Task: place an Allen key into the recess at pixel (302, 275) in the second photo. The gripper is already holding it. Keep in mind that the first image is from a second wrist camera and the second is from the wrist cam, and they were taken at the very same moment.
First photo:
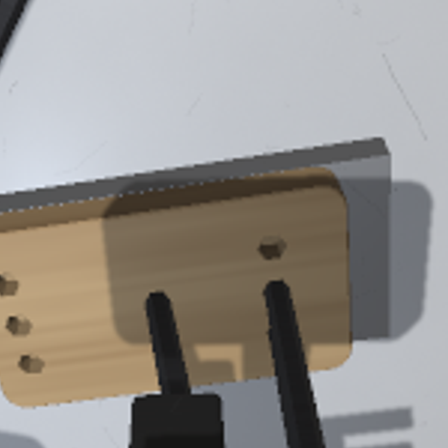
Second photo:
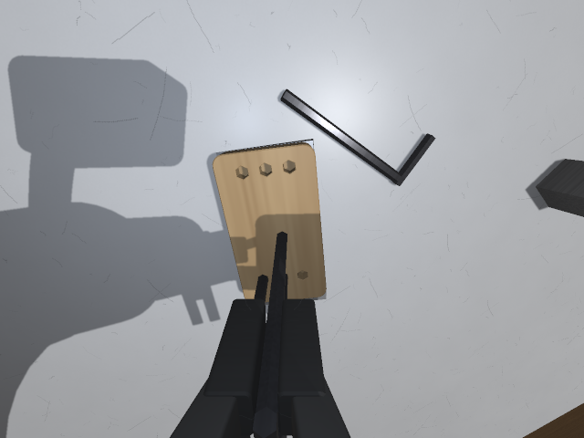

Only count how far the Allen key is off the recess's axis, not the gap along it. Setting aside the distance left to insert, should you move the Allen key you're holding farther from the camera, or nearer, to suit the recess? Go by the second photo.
Farther
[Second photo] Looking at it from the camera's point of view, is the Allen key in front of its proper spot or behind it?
front
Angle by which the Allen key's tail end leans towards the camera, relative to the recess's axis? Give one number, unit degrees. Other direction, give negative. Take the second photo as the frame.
-7
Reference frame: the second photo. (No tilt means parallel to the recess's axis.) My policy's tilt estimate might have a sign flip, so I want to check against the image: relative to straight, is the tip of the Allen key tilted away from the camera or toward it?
The tip is tilted toward the camera.
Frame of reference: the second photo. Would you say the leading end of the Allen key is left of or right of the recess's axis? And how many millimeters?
Left, 10.8 mm
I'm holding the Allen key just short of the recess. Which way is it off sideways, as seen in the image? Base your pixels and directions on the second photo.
Left.
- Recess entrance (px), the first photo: [273, 248]
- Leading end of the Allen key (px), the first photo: [157, 300]
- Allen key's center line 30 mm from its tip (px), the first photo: [173, 379]
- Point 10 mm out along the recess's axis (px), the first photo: [277, 270]
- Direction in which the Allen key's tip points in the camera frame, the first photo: [-0.13, -0.61, 0.78]
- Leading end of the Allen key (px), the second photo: [282, 235]
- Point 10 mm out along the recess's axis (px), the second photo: [303, 286]
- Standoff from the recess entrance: 2.6 mm
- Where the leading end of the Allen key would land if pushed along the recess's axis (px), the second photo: [282, 233]
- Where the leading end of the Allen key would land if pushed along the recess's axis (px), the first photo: [157, 294]
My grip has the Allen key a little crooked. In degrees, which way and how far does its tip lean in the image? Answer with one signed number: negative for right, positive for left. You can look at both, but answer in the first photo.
7°
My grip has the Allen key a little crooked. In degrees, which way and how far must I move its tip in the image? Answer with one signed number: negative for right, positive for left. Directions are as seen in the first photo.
-7°
